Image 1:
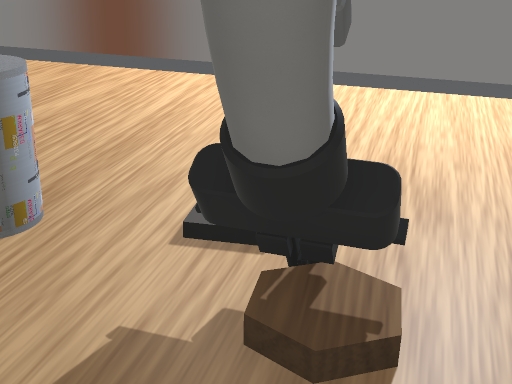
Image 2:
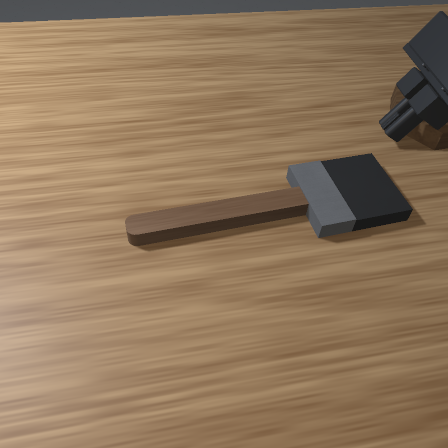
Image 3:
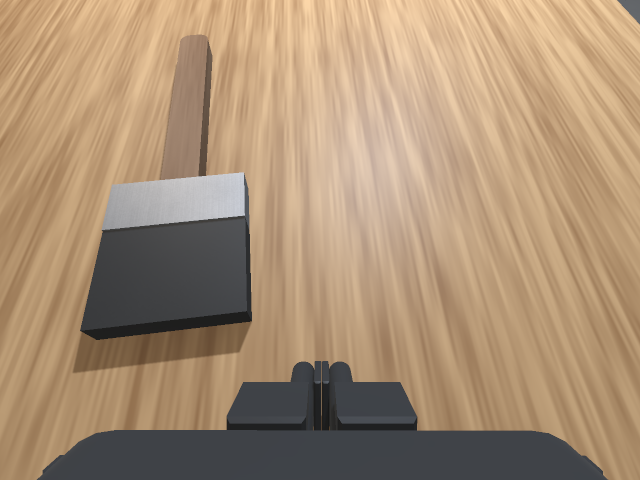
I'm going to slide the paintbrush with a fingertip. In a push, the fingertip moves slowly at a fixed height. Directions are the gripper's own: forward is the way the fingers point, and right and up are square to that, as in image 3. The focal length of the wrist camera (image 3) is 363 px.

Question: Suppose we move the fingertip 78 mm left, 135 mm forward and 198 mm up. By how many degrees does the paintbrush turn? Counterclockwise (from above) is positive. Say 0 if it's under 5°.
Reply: 0

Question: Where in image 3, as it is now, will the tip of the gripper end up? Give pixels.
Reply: (210, 23)
